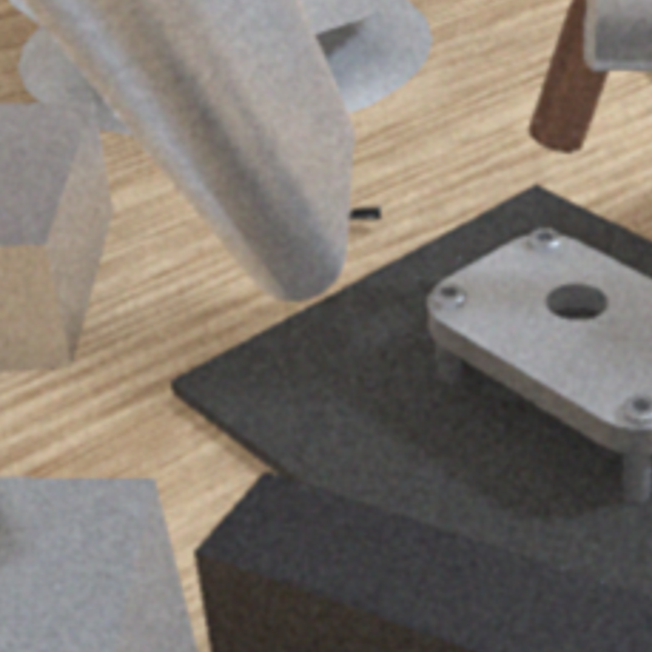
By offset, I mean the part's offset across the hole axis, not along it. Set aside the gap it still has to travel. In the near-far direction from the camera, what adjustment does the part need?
Move it nearer the camera.

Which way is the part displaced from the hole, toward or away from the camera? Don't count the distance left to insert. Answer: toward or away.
away

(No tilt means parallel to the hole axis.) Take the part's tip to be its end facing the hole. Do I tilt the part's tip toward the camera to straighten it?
No.

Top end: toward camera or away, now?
away

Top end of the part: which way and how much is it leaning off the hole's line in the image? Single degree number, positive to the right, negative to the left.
17°

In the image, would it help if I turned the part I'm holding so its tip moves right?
Yes

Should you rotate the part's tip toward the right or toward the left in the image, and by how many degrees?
Toward the right, 17°

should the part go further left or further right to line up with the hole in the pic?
further right
